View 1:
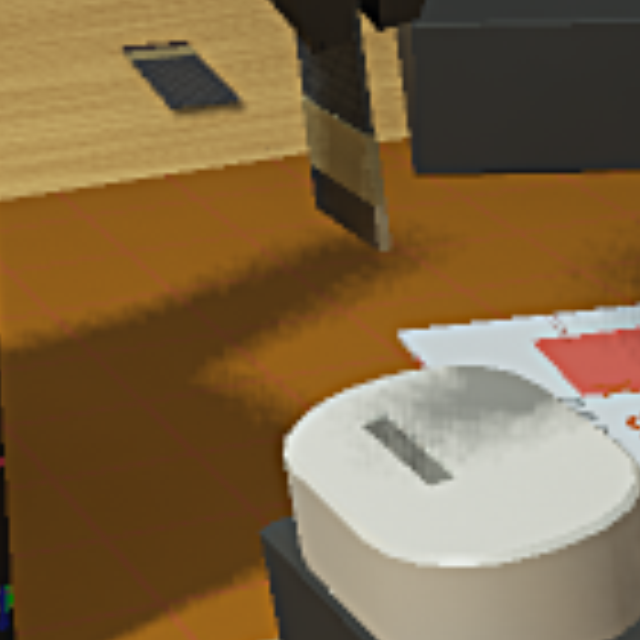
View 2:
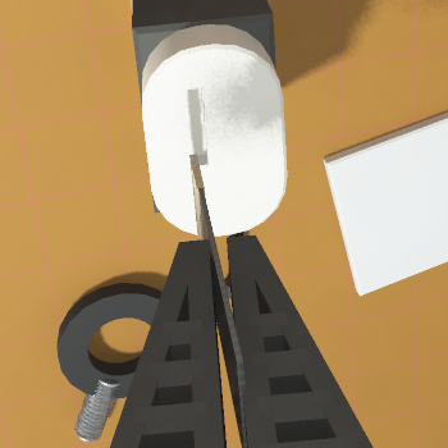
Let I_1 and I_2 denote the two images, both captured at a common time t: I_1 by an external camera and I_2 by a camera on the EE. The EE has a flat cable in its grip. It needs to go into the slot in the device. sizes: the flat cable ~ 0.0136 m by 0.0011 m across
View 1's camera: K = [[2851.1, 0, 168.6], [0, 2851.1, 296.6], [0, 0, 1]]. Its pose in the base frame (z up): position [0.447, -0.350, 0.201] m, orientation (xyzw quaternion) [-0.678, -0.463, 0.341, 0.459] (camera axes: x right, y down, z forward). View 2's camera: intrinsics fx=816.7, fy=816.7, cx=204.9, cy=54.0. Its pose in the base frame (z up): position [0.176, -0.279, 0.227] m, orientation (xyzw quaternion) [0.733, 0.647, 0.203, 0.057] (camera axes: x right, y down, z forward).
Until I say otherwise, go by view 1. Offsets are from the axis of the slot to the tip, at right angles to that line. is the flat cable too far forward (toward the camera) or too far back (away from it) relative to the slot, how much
too far forward, 1 mm

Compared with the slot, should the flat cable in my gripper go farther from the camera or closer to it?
It should go farther from the camera.

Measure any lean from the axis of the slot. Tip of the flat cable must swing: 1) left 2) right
2

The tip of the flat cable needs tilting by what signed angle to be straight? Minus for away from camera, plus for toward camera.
-2°

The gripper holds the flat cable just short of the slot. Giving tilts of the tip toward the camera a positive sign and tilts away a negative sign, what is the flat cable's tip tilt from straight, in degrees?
+2°
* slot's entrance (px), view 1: (407, 448)
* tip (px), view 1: (352, 228)
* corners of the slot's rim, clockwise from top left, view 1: (361, 422), (384, 414), (456, 475), (431, 484)
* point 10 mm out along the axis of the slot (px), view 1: (390, 344)
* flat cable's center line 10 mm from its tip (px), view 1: (338, 114)
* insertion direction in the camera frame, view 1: [0.18, 0.90, 0.39]
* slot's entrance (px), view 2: (198, 128)
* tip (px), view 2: (197, 194)
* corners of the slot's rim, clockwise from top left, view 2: (187, 90), (201, 88), (208, 165), (195, 166)
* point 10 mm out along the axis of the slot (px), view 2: (202, 156)
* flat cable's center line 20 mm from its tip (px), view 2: (214, 274)
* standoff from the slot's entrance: 21 mm
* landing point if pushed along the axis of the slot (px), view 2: (188, 130)
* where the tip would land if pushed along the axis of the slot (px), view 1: (390, 454)

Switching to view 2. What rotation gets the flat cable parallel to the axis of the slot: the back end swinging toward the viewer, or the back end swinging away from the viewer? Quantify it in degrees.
away, 1 degree

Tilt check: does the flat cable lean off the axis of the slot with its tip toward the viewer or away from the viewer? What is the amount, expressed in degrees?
away, 1 degree

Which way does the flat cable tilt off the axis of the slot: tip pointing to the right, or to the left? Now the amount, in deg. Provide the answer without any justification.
left, 3 degrees

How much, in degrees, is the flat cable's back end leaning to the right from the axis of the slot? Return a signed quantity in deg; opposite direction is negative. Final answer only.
3
